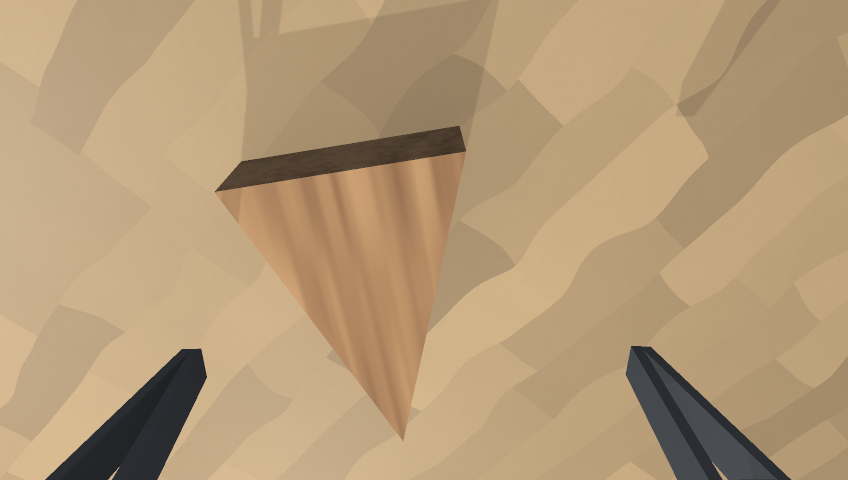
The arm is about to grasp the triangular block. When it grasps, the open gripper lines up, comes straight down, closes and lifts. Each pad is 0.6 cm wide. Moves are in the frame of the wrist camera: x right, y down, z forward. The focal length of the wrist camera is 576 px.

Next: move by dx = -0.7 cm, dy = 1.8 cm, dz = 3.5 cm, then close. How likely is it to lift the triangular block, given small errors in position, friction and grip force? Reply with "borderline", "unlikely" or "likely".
borderline

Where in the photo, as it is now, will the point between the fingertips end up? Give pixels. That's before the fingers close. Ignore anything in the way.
(389, 409)
